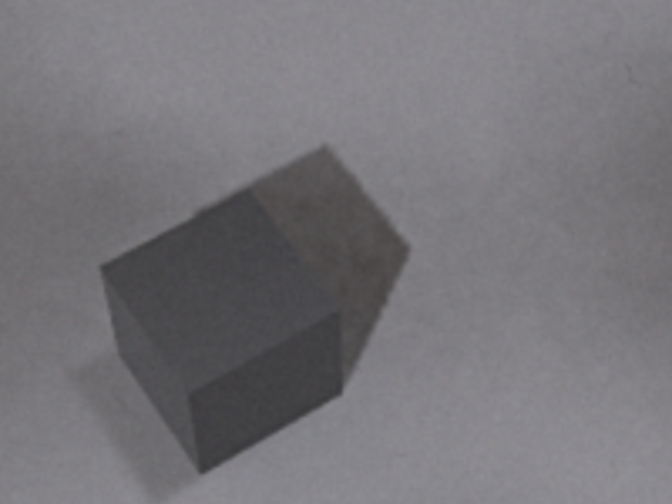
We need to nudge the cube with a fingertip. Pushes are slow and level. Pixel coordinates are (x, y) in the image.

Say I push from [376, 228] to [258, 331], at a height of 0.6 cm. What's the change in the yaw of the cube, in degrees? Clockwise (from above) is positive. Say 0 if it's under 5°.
0
